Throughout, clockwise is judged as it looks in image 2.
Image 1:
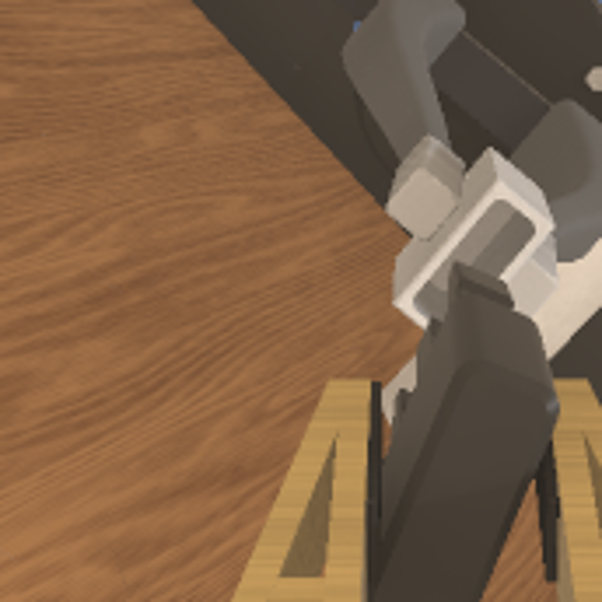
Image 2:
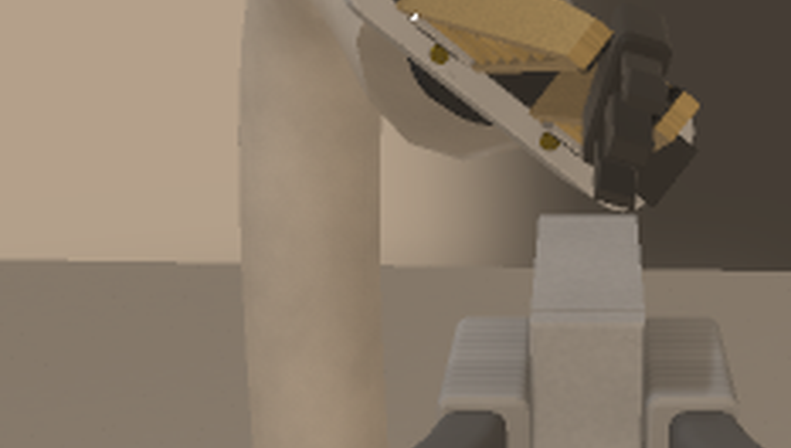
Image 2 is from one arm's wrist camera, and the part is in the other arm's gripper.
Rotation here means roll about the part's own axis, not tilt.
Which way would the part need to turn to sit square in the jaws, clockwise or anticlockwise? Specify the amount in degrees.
23° clockwise

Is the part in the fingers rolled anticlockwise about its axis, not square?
Yes
